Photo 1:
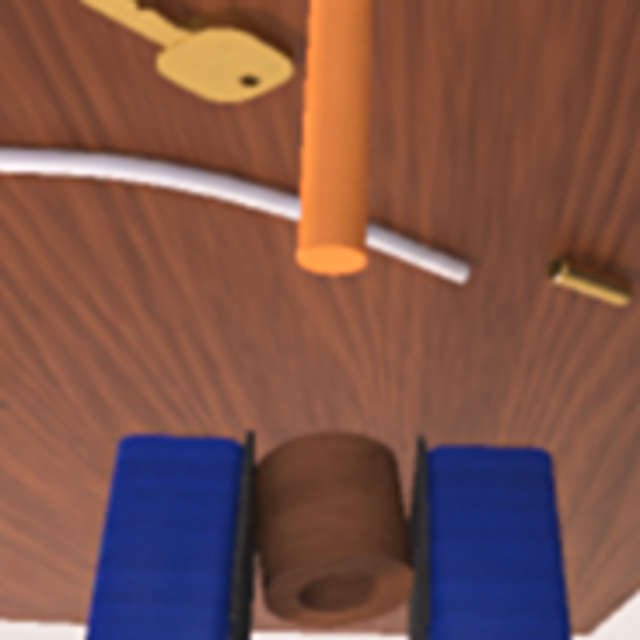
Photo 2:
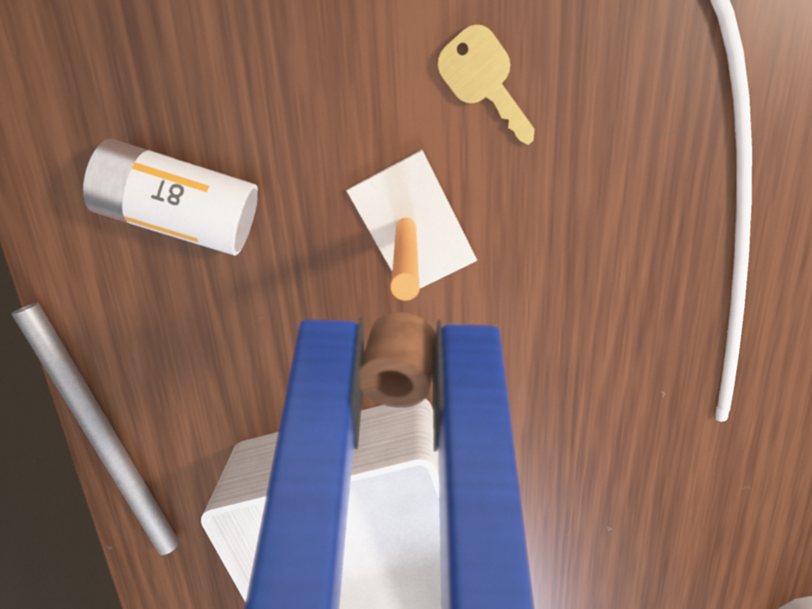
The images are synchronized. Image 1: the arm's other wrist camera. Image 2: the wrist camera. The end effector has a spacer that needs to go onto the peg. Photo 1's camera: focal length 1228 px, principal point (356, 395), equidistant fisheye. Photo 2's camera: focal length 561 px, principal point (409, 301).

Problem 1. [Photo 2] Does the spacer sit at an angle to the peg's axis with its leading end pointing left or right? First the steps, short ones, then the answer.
Leading end at (403, 336)
10 mm back along its center line: (396, 368)
If it were straight, that would be at (403, 357)
The difference has a component of 6.7 px left
At about 4.64 px/mm, that's 6.7 / 4.64 = 1.4 mm
Its back end leans asin(1.4 / 10) = 8° that way, so its leading end points right
Final answer: Right
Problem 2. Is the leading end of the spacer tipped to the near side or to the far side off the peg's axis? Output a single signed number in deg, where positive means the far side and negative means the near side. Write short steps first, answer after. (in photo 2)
If it were straight, the spacer would be seen about 26° from end-on
It's seen about 45° from end-on
Its back end leans 45 - 26 = 19° to the far side, so its leading end points to the near side
Final answer: -19
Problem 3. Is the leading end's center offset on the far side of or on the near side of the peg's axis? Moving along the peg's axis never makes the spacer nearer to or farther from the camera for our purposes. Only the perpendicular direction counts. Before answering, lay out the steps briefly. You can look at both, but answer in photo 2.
Photo 2: leading end at (403, 336), peg at (405, 287)
Photo 1: leading end at (324, 472), peg at (331, 260)
Let g be the gap along the axis, d the offset away from photo 2's camera, and s the offset to the right in photo 2
s ≈ -0.1 mm
In photo 2 it looks 11.5 mm out along the axis: 0.35 g + 0.94 d = 11.5
In photo 1 it looks 22.2 mm out along the axis: 0.92 g - 0.4 d + 0.01 s = 22.2
Solving: g = 25.3 mm, d = 2.8 mm
Final answer: Far side
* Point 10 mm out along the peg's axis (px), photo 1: (328, 342)
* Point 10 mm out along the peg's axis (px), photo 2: (405, 300)
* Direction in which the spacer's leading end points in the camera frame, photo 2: [0.15, -0.65, 0.75]
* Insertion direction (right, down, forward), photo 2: [0.00, -0.38, 0.93]
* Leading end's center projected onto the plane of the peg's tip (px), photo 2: (404, 296)
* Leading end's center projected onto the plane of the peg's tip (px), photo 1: (332, 250)
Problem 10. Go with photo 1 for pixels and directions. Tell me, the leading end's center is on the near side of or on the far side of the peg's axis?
Near side
